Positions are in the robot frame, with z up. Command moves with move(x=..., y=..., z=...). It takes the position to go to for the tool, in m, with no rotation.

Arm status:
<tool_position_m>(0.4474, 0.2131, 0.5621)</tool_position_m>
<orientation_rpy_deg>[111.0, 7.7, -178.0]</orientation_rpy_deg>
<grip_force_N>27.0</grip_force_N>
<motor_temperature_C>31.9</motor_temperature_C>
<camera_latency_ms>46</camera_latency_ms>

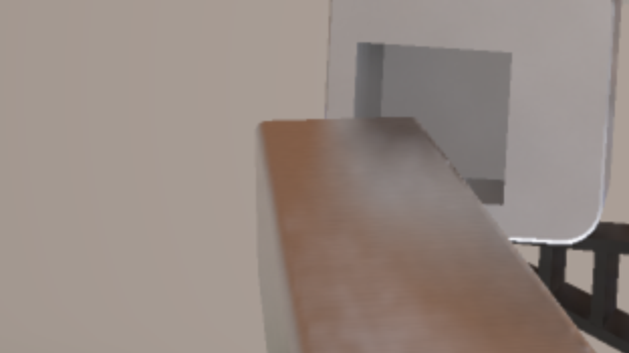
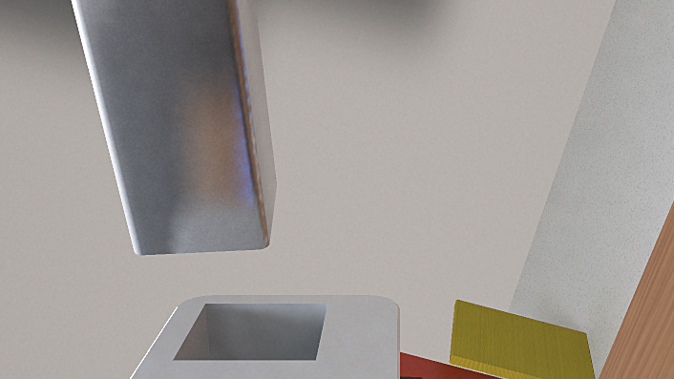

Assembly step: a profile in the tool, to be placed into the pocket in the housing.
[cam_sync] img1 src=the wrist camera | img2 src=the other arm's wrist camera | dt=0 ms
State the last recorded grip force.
27.0 N
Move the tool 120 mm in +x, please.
move(x=0.5674, y=0.2131, z=0.5621)
